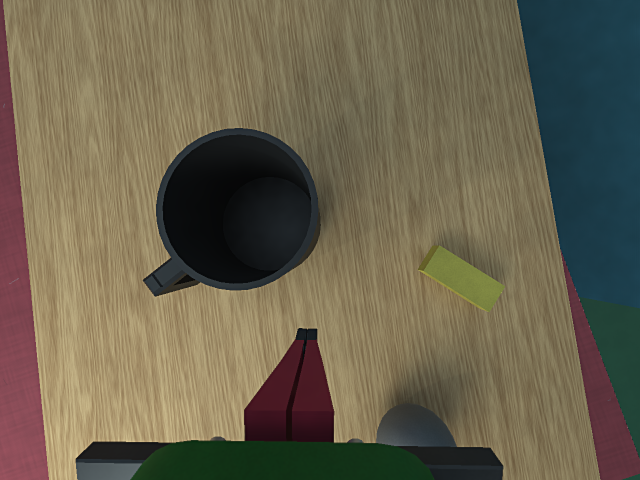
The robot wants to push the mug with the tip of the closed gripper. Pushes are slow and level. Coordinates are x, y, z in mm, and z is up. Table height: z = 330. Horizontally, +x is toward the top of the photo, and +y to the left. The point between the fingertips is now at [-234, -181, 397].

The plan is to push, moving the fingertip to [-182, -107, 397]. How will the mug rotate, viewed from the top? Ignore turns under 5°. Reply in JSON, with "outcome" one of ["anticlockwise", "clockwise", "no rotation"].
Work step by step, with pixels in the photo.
The push goes from [307, 345] to [178, 250].
In the photo, it goes mostly left.
The center of mass is at [253, 224]. Projected to the push's height, it's at [237, 218].
The push's line passes below the center of mass.
Pushing left, below the center of mass, turns it clockwise.
Answer: {"outcome": "clockwise"}
